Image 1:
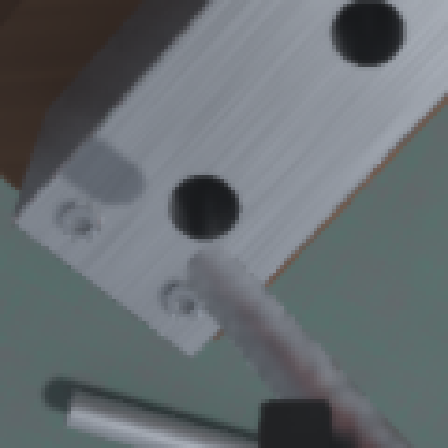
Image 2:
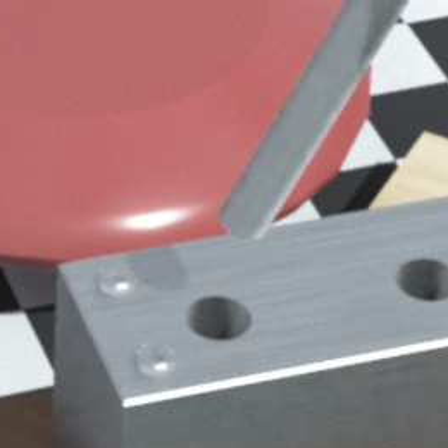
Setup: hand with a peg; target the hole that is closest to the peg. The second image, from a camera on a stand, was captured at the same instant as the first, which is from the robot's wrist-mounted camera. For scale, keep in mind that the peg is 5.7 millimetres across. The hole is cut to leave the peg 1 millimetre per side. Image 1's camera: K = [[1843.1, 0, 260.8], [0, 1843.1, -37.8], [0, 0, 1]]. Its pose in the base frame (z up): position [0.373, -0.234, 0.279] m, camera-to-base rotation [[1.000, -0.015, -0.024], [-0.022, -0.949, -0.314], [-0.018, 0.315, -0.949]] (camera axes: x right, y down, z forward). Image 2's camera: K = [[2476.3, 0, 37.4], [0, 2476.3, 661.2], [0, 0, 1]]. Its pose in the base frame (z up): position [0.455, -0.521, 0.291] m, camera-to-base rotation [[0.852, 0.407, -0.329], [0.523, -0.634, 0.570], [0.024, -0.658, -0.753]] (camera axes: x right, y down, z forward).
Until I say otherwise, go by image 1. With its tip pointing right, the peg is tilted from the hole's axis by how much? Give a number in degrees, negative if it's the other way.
-17.9

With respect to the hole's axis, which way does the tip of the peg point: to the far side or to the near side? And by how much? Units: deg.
10.1° to the far side

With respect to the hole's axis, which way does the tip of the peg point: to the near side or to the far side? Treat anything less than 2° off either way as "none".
far side
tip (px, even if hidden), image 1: (211, 271)
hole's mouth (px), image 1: (203, 207)
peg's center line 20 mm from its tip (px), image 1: (274, 344)
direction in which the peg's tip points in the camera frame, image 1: [-0.31, -0.17, 0.94]
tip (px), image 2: (240, 224)
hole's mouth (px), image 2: (218, 318)
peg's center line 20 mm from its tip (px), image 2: (320, 93)
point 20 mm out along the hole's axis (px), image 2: (232, 180)
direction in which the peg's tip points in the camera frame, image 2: [-0.37, 0.57, 0.74]
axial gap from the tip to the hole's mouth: 14.4 mm
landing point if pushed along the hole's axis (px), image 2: (229, 322)
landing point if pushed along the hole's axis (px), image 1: (217, 207)
